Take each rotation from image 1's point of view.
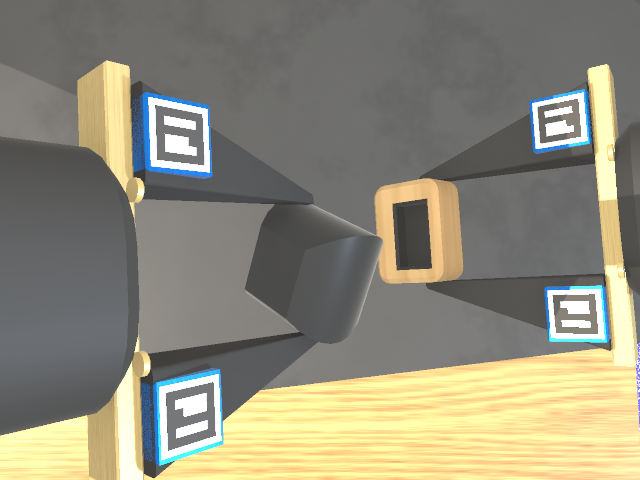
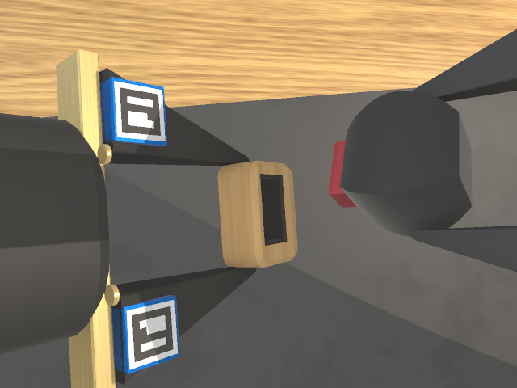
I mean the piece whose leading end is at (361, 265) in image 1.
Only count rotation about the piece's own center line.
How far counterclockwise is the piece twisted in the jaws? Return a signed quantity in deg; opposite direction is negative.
-25.6
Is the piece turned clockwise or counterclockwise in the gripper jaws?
Clockwise
